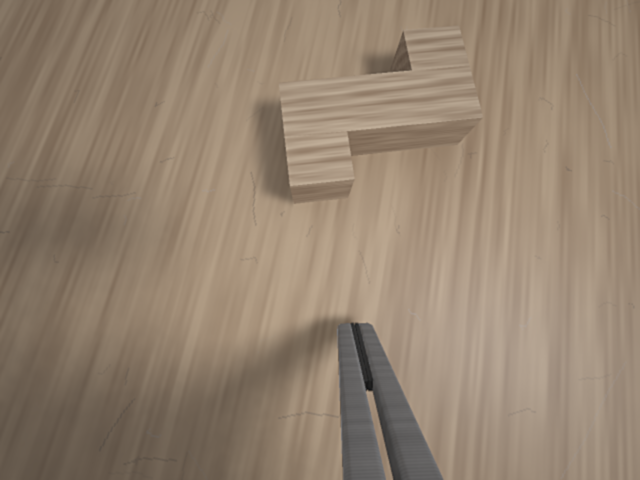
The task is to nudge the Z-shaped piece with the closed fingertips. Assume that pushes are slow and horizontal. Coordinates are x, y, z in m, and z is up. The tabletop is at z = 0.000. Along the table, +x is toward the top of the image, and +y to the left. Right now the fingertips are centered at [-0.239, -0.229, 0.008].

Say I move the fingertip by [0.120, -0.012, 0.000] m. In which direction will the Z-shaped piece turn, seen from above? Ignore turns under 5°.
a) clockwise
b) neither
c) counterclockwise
a
